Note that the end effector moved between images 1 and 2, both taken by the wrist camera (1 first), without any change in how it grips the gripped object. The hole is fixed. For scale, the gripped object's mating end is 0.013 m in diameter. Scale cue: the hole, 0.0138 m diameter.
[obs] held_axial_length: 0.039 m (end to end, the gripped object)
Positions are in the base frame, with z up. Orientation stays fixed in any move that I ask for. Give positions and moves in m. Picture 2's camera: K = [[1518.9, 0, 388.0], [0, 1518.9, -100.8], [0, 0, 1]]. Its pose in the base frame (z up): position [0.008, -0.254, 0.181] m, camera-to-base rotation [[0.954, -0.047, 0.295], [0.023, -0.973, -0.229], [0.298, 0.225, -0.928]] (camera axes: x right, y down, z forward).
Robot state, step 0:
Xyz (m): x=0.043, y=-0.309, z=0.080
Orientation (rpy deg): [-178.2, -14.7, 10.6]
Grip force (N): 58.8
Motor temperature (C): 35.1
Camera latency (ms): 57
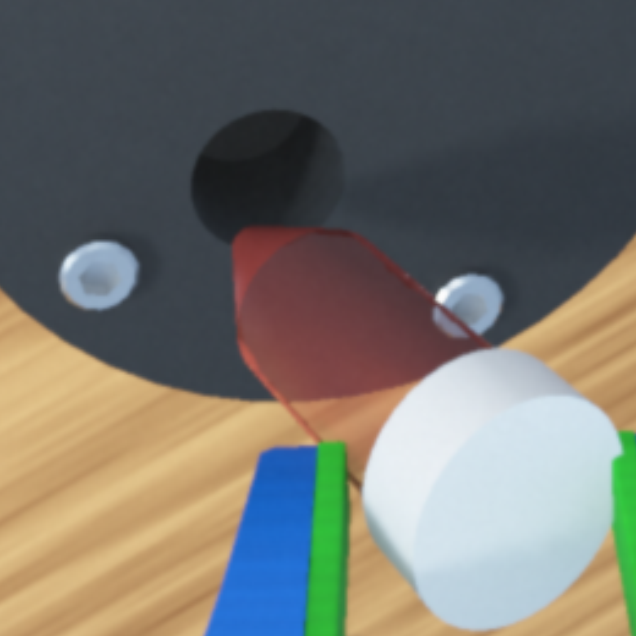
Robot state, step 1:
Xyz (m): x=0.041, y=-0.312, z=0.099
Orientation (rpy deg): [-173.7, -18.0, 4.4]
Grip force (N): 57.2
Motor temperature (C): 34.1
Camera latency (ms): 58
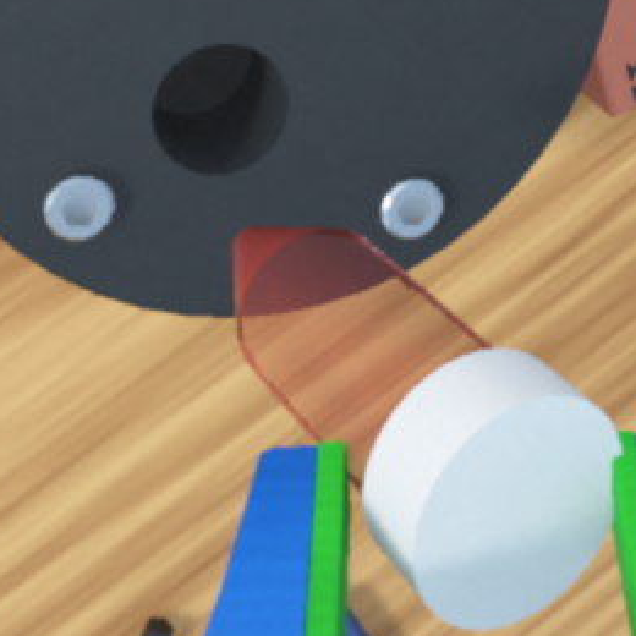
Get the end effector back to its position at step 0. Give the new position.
x=0.043, y=-0.309, z=0.080
